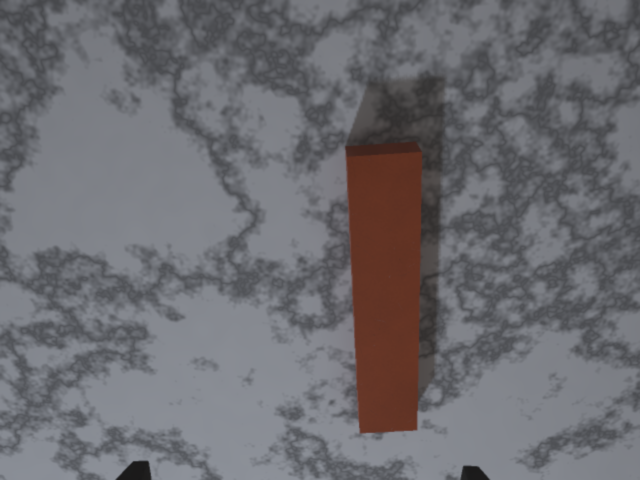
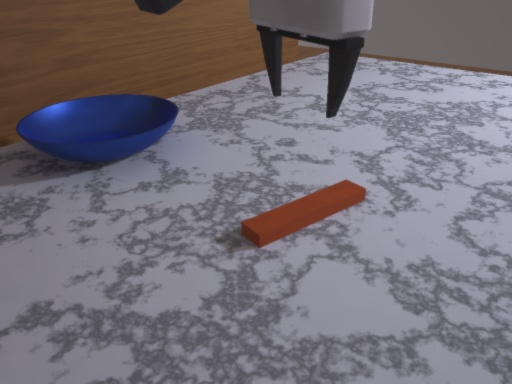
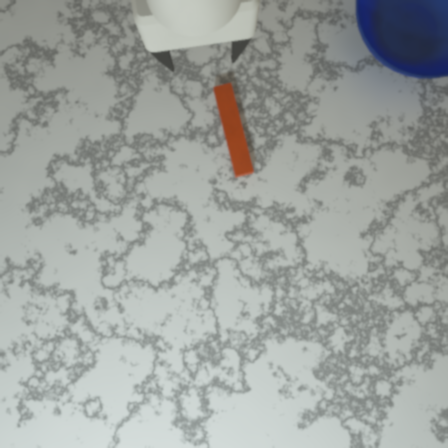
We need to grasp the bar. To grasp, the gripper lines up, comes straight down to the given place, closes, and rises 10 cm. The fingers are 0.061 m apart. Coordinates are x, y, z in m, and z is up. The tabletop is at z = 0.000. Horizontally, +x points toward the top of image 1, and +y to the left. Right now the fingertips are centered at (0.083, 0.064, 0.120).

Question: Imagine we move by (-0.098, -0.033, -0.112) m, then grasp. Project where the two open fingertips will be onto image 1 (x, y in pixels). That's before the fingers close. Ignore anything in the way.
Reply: (319, 420) and (450, 422)

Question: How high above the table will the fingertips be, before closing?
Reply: 0.007 m

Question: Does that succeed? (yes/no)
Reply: yes
